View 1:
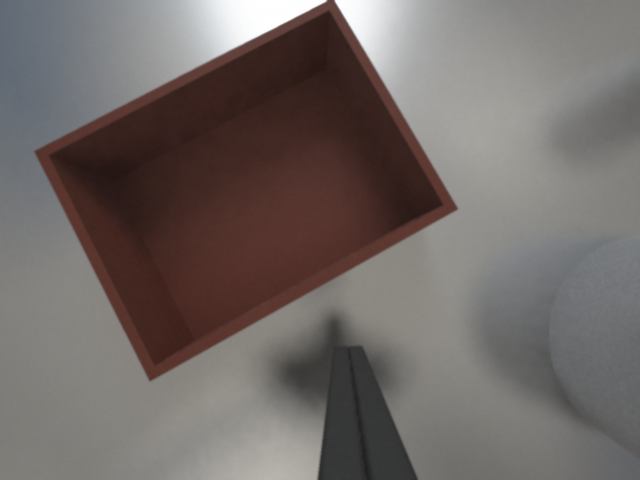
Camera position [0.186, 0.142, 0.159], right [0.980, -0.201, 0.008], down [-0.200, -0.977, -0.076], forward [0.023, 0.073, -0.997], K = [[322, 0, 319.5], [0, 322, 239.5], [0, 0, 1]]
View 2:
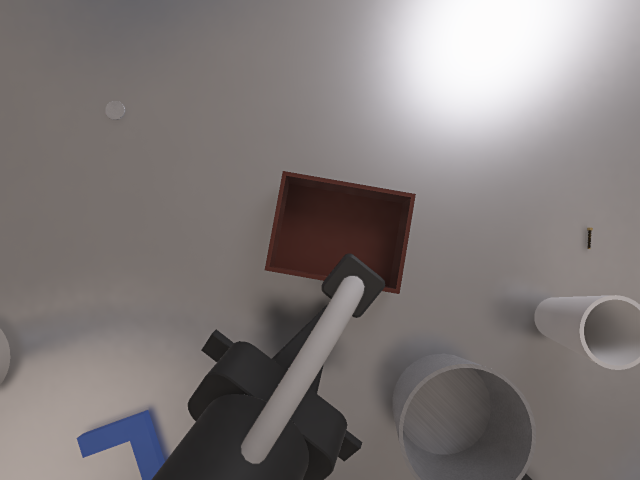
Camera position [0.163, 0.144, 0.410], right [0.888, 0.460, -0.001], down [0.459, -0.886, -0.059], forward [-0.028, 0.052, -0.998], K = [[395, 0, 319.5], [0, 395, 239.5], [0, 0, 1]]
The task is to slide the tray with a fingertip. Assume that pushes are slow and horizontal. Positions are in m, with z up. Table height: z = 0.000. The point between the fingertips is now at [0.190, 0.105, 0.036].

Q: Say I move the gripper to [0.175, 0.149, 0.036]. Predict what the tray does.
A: It slides along with almost no turn.
